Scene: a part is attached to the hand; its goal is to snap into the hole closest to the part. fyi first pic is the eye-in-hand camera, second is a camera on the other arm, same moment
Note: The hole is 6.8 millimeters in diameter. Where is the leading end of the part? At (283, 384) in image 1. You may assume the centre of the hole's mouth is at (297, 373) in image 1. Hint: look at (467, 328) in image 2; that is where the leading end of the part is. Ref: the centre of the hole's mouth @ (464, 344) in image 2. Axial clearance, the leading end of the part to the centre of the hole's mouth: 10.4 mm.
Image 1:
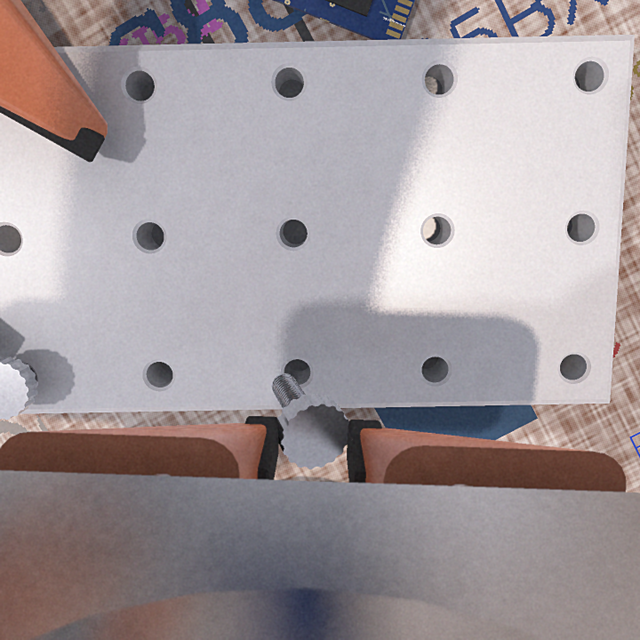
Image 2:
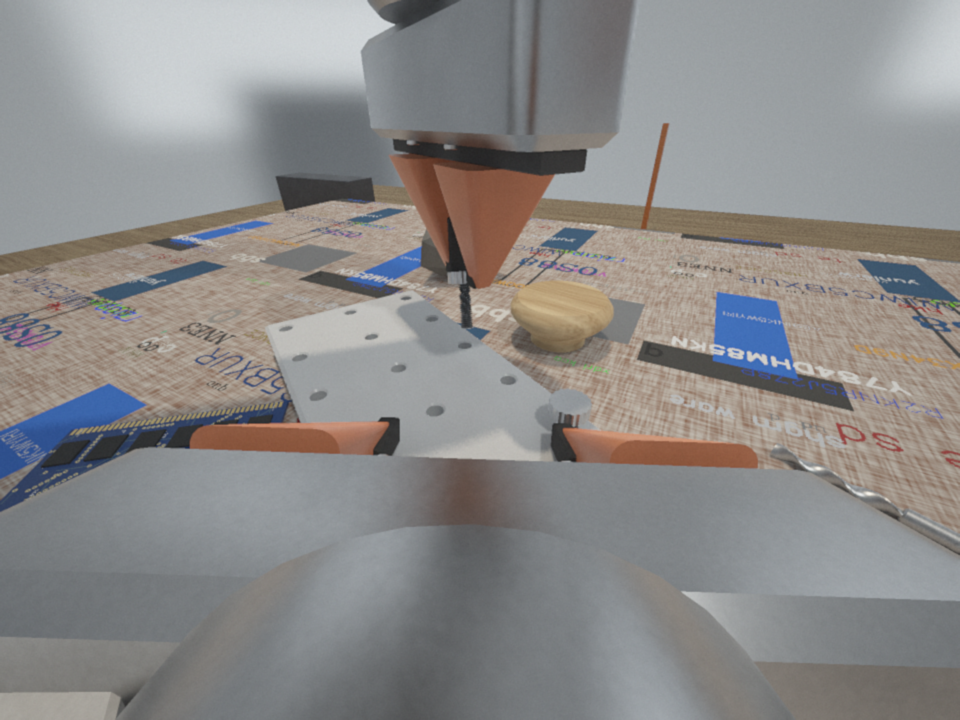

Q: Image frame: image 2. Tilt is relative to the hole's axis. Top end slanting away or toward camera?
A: away

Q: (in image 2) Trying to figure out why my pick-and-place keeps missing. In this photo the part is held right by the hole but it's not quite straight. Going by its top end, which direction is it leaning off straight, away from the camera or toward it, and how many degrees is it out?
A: Away from the camera, 20°
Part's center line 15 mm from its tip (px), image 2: (465, 295)
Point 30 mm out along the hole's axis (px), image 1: (291, 411)

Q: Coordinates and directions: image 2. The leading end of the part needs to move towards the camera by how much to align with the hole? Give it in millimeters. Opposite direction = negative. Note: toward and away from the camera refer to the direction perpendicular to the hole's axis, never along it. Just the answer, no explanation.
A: -2.5

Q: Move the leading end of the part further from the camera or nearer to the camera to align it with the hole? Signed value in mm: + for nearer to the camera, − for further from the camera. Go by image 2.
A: -2.5
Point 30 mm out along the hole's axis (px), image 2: (462, 286)
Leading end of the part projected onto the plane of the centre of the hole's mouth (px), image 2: (467, 347)

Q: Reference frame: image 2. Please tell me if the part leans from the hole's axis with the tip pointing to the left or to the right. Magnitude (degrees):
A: 2° right
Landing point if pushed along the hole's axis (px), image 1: (285, 372)
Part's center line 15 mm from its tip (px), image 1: (301, 412)

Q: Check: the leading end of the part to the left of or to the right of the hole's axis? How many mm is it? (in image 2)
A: 1.4 mm right

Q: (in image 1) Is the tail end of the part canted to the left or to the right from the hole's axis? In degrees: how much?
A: 19° right

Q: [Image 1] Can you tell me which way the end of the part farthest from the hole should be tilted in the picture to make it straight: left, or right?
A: Left
